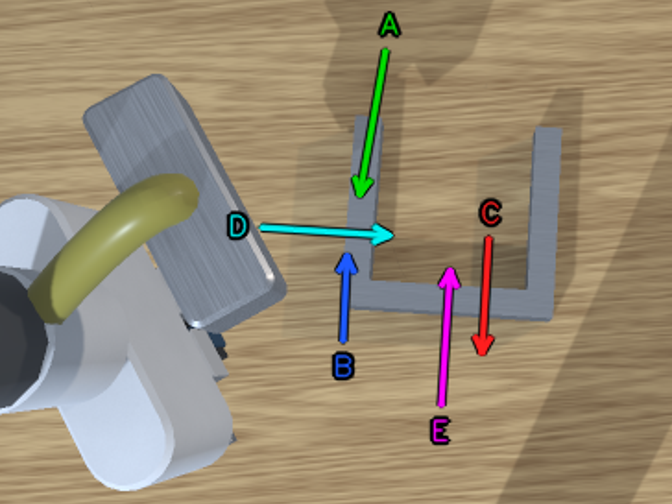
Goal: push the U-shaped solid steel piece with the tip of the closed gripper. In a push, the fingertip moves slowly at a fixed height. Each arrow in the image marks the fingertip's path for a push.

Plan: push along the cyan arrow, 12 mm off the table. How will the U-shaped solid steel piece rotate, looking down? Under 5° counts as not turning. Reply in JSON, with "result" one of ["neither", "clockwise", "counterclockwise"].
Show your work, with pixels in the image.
The push goes from (262, 227) to (389, 235).
In the image, it goes mostly right.
The center of mass is at (451, 242).
The push's line passes through the center of mass.
Pushing right, through the center of mass, slides it with almost no turn.
Answer: {"result": "neither"}
